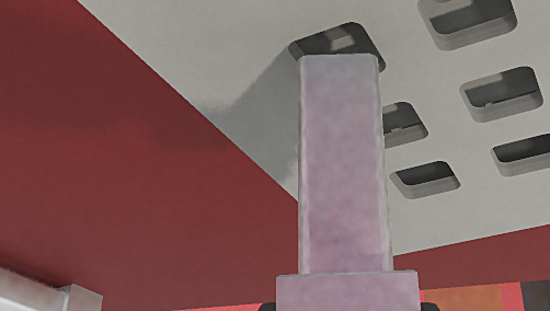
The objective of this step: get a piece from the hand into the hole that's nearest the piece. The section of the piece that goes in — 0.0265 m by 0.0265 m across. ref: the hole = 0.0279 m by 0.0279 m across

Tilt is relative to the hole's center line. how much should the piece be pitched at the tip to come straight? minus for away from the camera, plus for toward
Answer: -4°
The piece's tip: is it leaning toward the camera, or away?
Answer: toward
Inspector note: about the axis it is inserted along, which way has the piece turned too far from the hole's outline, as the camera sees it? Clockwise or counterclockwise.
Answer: clockwise
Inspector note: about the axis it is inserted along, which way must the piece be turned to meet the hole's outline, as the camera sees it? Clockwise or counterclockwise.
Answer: counterclockwise
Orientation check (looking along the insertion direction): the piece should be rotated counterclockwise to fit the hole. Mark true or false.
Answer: True
